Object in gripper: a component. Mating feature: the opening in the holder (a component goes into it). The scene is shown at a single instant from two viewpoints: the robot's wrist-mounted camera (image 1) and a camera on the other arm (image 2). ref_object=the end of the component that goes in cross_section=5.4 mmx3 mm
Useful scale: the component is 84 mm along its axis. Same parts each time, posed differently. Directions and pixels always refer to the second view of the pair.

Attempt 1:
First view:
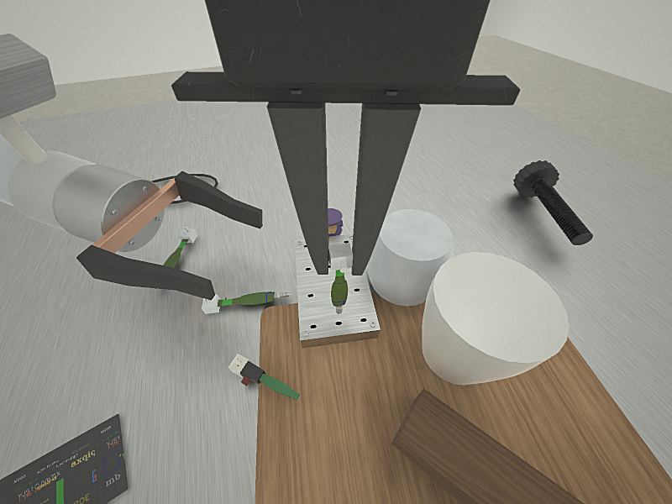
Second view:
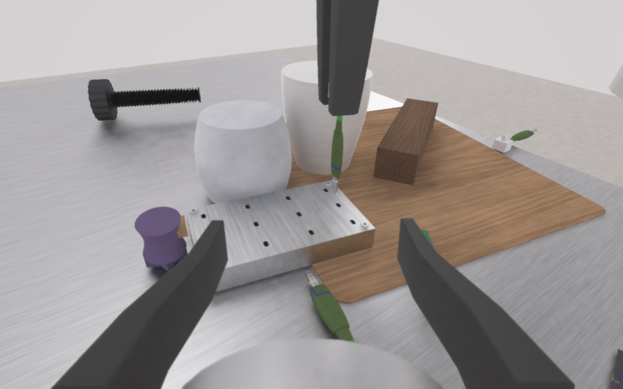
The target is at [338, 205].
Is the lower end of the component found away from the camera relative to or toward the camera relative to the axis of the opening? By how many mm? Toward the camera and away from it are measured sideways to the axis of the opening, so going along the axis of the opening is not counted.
toward, 1.1 mm
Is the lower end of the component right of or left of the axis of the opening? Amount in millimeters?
left, 3.9 mm
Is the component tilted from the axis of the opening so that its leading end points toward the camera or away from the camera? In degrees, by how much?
toward, 1 degree
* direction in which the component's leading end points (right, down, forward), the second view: [-0.03, 0.85, 0.53]

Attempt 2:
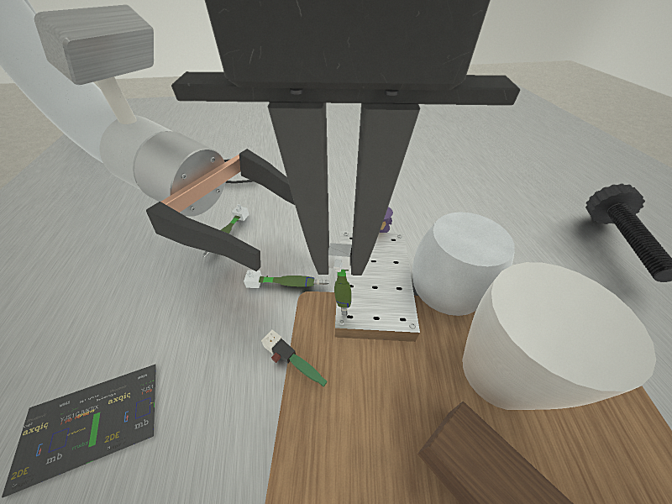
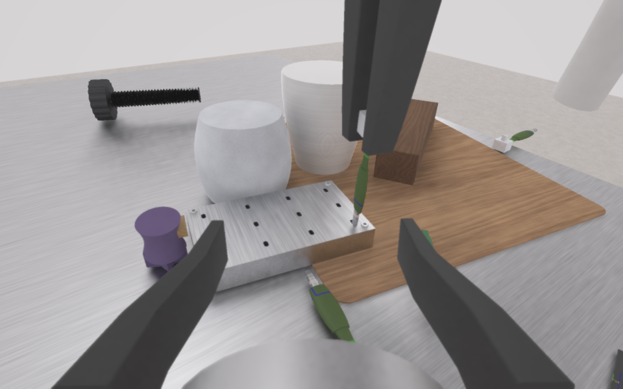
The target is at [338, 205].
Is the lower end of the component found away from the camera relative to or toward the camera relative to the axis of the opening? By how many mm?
toward, 24.3 mm
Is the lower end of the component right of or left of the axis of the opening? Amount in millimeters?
right, 13.0 mm
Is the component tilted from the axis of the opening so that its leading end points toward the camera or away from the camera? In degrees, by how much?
away, 3 degrees
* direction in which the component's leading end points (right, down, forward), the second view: [-0.06, 0.81, 0.59]

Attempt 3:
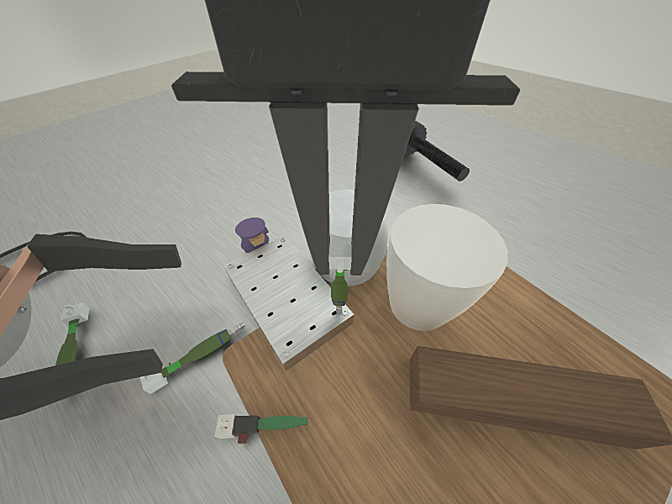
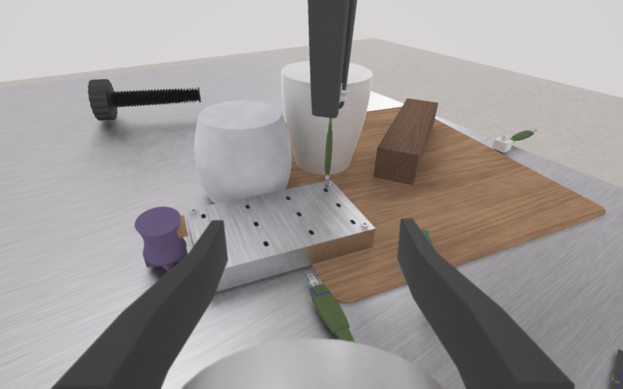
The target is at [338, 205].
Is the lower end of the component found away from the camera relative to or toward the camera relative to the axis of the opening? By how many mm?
away, 24.0 mm
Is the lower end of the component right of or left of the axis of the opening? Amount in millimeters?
left, 10.2 mm
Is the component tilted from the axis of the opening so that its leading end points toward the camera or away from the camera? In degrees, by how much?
0 degrees
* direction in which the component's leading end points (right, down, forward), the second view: [-0.03, 0.84, 0.54]

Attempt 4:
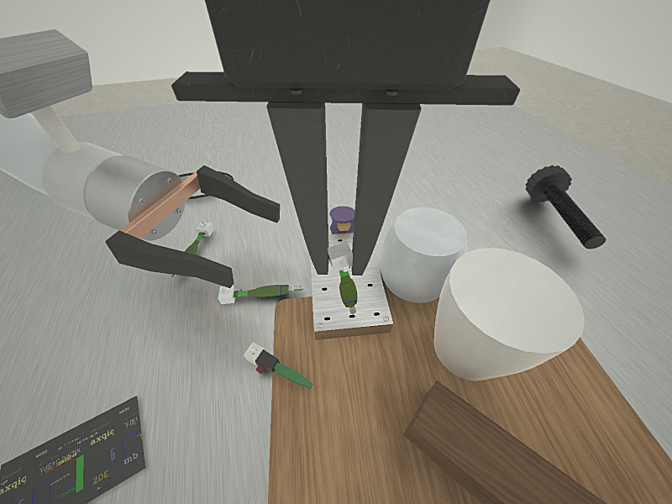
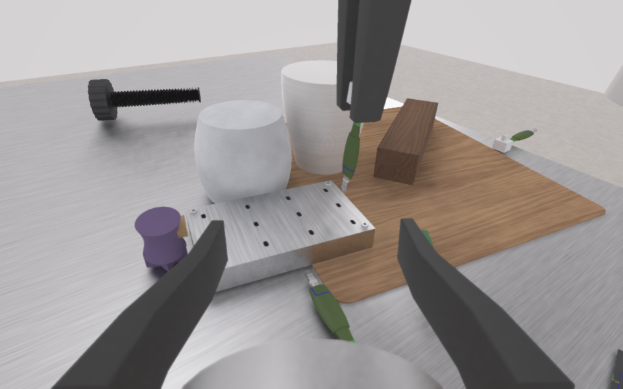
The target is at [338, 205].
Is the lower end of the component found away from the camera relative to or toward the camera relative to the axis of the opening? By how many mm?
away, 1.9 mm
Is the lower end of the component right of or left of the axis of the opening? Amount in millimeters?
right, 3.2 mm
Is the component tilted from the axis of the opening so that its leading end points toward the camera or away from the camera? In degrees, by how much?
away, 8 degrees
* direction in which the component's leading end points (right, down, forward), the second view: [-0.09, 0.75, 0.66]
